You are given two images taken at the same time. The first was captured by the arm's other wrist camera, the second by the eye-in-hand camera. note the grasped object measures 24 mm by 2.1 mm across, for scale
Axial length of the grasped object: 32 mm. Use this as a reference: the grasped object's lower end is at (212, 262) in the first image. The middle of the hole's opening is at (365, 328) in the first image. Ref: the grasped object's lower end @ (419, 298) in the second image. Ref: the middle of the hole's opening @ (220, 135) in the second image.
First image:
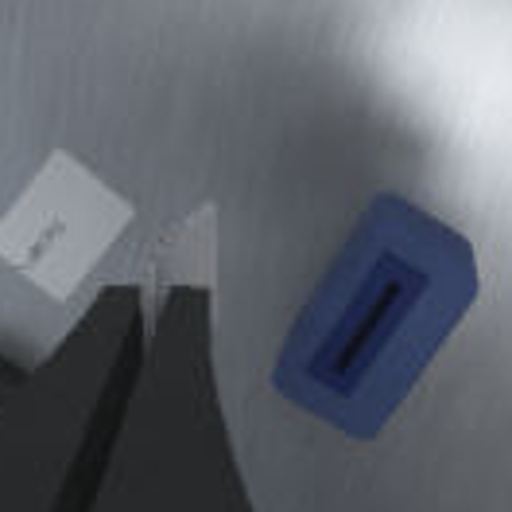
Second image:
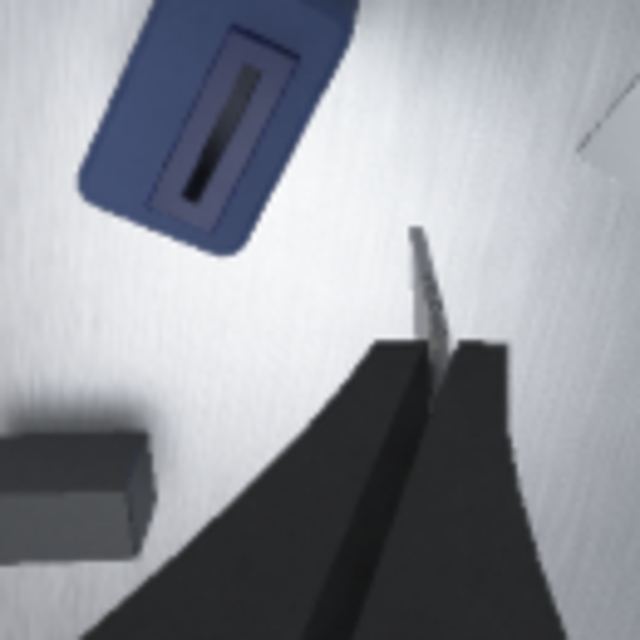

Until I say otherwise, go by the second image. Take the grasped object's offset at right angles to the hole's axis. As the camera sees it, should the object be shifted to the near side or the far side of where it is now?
the near side
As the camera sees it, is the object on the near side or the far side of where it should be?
the far side
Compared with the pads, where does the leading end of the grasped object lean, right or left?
left
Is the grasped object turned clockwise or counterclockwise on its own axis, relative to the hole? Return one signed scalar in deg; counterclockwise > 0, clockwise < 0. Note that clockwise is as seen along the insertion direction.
+29
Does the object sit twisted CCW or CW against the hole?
It sits twisted 29° CCW.
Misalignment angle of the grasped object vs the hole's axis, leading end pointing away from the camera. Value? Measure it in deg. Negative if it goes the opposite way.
+2
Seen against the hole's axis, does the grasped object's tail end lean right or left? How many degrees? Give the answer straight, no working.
6 degrees right
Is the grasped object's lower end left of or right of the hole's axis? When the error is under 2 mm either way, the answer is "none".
right
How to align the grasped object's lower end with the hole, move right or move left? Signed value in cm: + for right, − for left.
-3.3
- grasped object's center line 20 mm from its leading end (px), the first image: (174, 301)
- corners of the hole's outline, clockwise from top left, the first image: (391, 279), (403, 286), (341, 376), (329, 369)
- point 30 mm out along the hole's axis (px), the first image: (356, 393)
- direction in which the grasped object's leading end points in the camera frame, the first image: [0.22, -0.28, 0.93]
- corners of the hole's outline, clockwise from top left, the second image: (244, 62), (263, 71), (198, 205), (179, 197)
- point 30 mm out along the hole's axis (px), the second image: (184, 220)
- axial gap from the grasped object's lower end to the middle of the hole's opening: 1.9 cm
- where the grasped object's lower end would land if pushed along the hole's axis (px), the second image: (420, 242)
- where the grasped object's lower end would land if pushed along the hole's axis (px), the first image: (231, 232)
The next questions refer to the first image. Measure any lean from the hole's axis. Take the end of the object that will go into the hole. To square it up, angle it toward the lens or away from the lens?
Away from the lens
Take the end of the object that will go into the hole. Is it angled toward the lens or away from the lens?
Toward the lens
